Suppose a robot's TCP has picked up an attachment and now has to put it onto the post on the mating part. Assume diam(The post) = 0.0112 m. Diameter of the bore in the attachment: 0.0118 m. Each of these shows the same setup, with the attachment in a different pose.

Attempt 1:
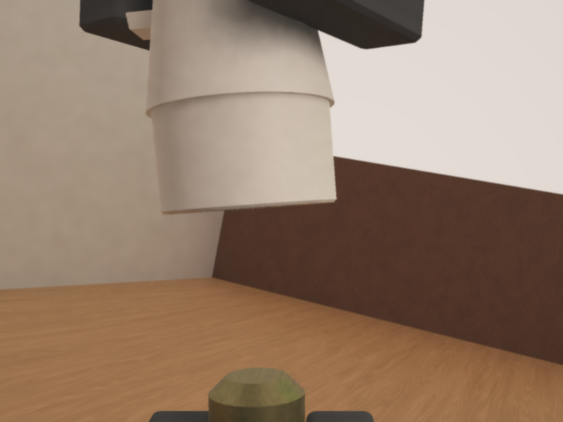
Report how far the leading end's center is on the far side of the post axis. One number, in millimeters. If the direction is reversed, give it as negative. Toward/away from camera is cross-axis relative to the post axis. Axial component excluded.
1.4
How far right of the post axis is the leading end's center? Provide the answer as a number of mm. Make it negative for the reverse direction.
-0.6
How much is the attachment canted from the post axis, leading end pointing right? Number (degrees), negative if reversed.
4.3
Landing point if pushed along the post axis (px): [251, 372]
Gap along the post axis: 19.3 mm

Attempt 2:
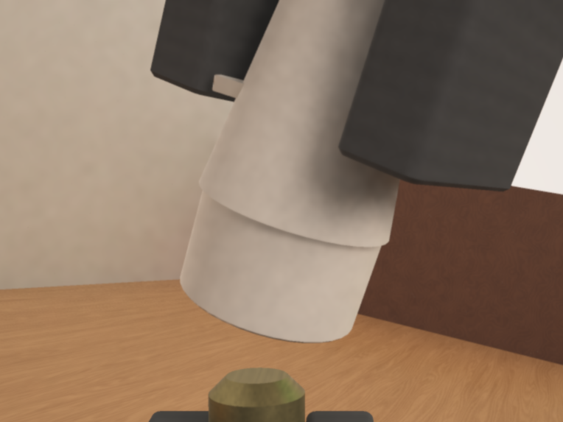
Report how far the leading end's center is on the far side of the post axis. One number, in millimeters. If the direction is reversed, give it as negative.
-1.1
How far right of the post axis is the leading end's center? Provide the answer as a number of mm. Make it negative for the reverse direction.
1.3
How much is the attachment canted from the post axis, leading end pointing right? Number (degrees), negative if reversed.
-16.0
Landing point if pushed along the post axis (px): [268, 377]
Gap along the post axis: 8.9 mm

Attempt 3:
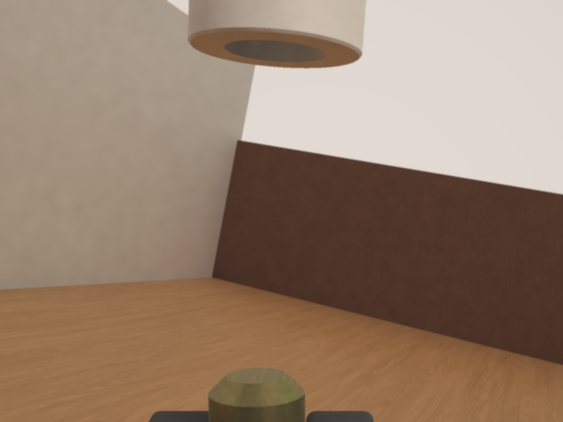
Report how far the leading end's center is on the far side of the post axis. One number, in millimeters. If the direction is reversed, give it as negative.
2.9
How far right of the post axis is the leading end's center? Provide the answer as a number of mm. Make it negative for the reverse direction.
2.4
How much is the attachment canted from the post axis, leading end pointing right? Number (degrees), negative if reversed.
-3.5
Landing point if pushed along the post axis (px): [277, 368]
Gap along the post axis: 37.4 mm
